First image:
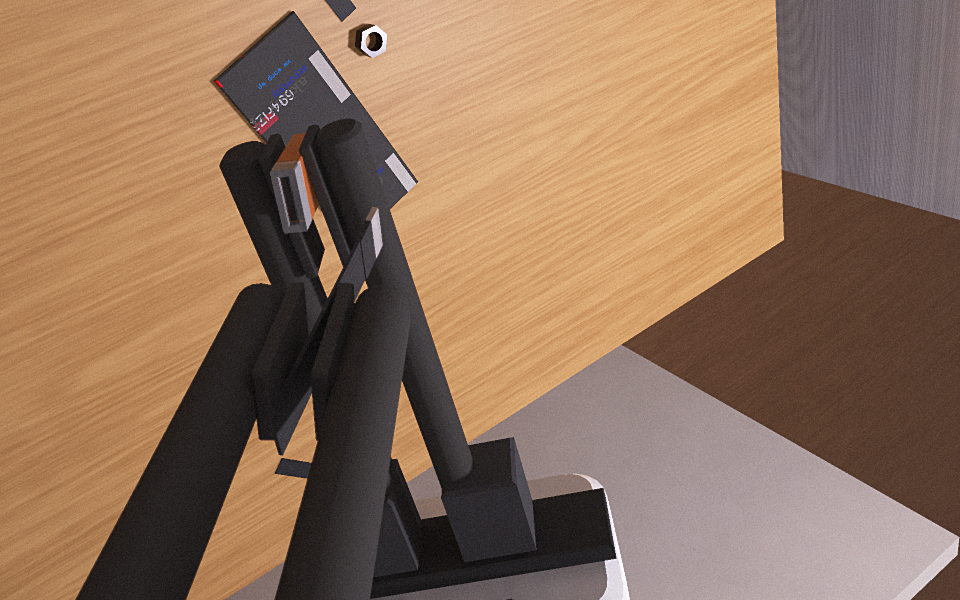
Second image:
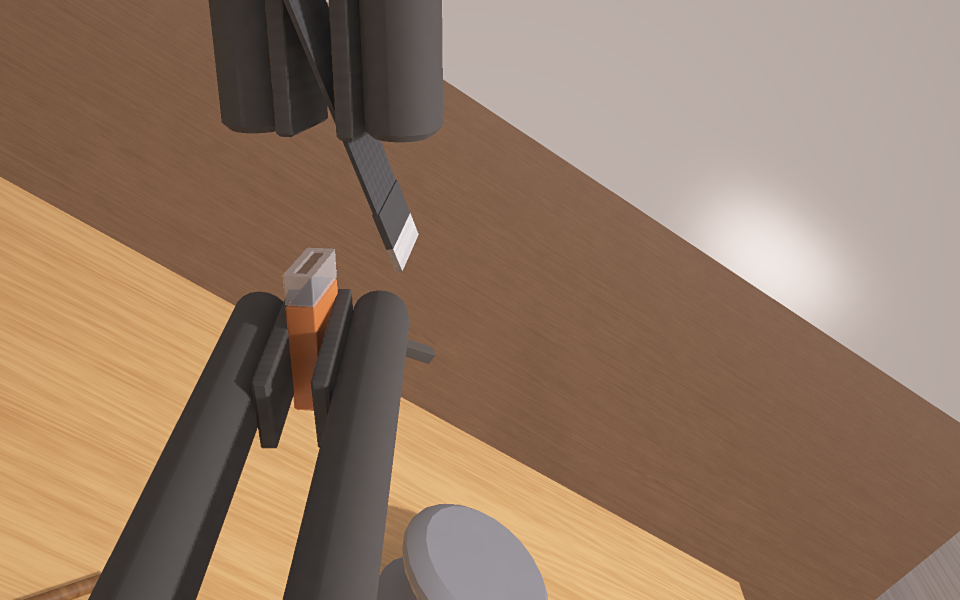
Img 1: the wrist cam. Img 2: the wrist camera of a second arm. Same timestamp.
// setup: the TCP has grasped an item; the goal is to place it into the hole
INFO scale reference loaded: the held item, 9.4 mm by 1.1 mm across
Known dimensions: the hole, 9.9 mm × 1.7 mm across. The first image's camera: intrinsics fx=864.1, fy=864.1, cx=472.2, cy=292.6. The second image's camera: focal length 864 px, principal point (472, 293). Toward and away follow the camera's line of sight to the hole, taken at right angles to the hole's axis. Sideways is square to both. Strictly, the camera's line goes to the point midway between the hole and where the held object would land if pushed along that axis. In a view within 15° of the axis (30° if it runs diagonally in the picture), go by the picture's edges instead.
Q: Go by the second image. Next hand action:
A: Swing the item's tail end 18° right and 11° farther from the camera, pivoting on its leading end. Twist it 7° counterclockwise, as seen from its tail end. Move the item 15 mm left and 9 mm farther from the camera. Then guide it straight in.
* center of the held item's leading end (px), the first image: (377, 226)
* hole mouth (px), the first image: (288, 201)
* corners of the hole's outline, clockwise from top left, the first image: (279, 178), (287, 177), (298, 224), (289, 225)
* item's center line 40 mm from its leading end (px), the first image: (300, 384)
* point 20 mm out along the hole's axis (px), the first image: (266, 244)
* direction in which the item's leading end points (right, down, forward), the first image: [0.23, -0.69, 0.69]
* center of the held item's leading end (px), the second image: (407, 252)
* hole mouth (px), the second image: (309, 261)
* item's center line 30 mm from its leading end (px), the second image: (333, 69)
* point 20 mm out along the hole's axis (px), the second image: (300, 138)
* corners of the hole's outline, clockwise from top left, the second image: (313, 251), (323, 251), (305, 273), (295, 272)
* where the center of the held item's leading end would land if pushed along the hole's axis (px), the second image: (408, 278)
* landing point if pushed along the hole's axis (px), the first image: (379, 217)
